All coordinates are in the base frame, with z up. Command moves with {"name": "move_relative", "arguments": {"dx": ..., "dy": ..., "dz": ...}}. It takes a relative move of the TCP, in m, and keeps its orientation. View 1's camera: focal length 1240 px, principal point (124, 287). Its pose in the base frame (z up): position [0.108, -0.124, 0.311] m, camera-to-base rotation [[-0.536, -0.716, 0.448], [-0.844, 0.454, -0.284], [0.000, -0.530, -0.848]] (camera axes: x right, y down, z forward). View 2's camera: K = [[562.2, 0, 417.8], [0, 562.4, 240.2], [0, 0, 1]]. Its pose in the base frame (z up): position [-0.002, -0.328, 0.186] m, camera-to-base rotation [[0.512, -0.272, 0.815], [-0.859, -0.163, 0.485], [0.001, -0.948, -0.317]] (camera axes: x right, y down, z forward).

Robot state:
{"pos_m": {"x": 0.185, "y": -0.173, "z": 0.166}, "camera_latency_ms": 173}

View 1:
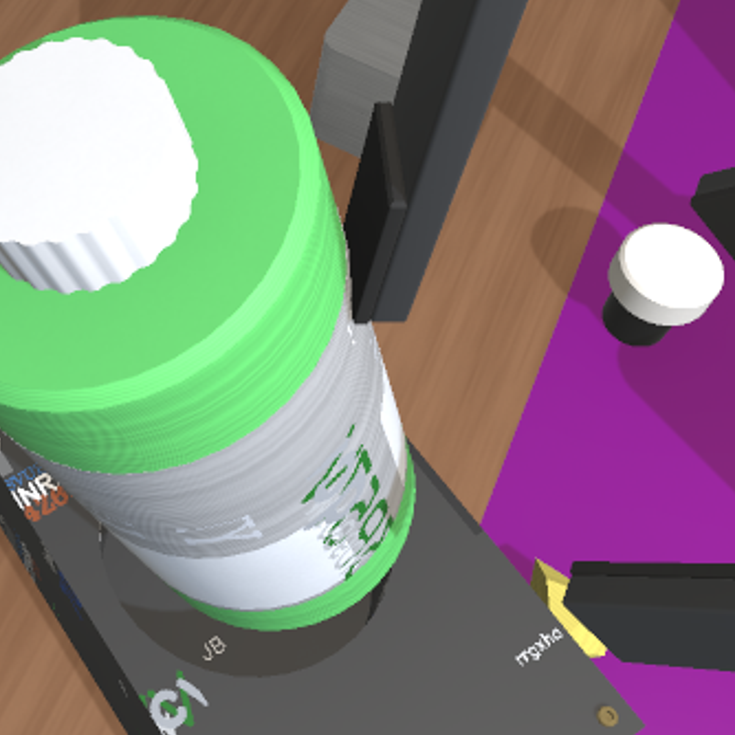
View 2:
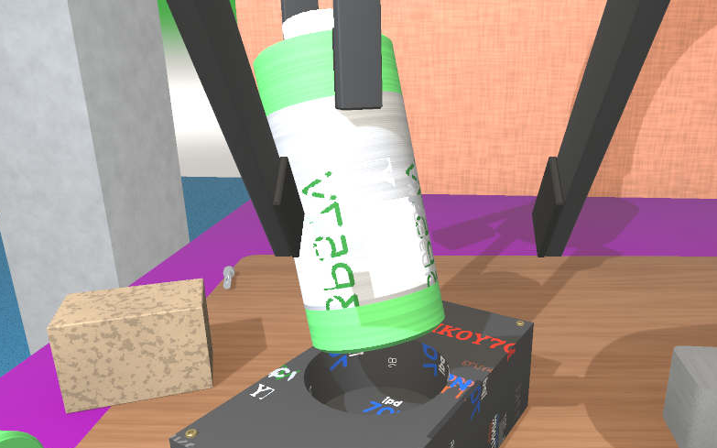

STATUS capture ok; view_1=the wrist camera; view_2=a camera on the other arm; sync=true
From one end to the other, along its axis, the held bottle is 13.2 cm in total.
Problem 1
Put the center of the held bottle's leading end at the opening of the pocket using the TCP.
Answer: {"name": "move_relative", "arguments": {"dx": 0.002, "dy": 0.003, "dz": -0.021}}
